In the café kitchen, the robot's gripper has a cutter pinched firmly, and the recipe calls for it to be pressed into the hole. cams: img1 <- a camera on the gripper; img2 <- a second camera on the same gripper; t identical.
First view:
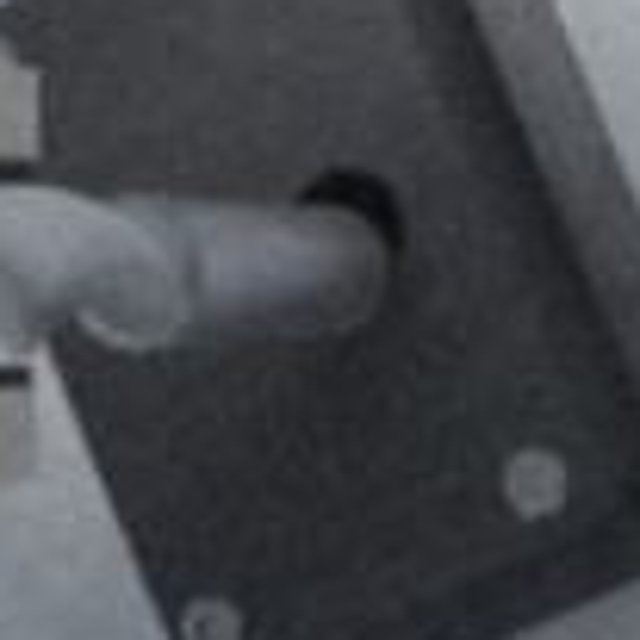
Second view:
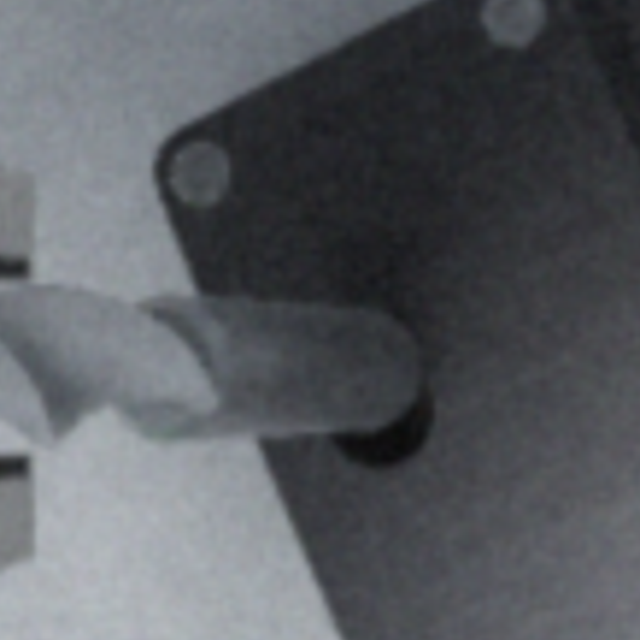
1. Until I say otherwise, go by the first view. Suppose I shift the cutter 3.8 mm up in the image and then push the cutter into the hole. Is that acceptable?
Yes. It's already straight, so go ahead.
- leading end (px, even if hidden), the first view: (335, 271)
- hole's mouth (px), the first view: (346, 229)
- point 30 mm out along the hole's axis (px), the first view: (219, 222)
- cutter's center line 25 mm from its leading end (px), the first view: (236, 271)
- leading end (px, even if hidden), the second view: (370, 369)
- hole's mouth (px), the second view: (378, 409)
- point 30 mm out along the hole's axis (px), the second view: (265, 416)
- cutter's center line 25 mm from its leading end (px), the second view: (269, 369)
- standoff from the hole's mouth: 2.7 mm
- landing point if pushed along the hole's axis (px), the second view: (379, 369)
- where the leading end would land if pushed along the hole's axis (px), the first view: (345, 271)
